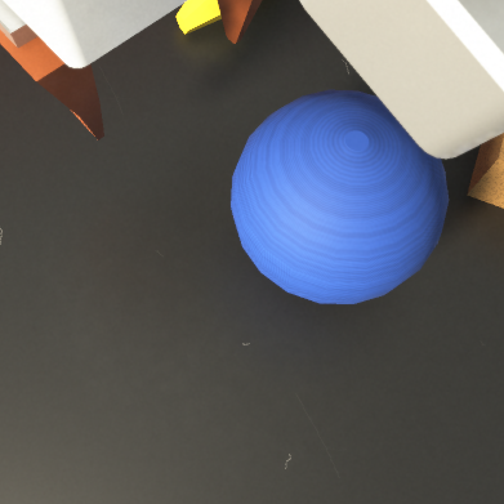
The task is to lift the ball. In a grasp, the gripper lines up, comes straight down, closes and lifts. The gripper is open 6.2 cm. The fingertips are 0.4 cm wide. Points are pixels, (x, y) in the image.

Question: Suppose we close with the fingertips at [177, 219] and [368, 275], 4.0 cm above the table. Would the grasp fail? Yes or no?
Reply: Yes
